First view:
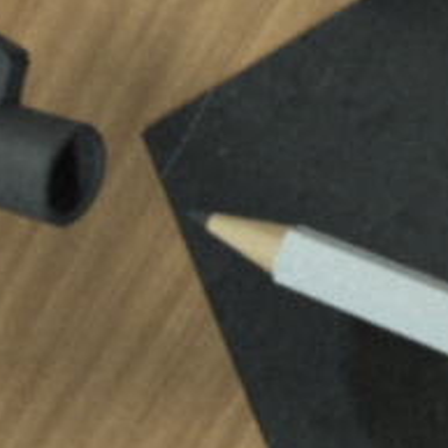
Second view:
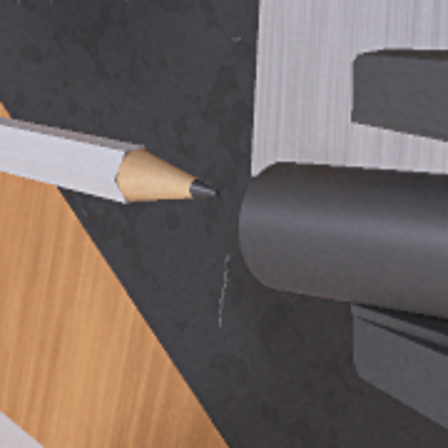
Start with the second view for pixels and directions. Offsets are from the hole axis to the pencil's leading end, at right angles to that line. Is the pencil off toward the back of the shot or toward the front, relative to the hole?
Toward the back
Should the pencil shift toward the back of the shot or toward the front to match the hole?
Toward the front
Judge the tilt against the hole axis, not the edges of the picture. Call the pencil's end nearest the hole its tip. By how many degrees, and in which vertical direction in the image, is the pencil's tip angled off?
5.0° down
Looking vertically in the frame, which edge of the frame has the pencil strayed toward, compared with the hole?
The top edge
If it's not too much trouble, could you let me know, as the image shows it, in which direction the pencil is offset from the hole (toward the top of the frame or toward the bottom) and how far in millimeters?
Toward the top of the frame, 3 mm
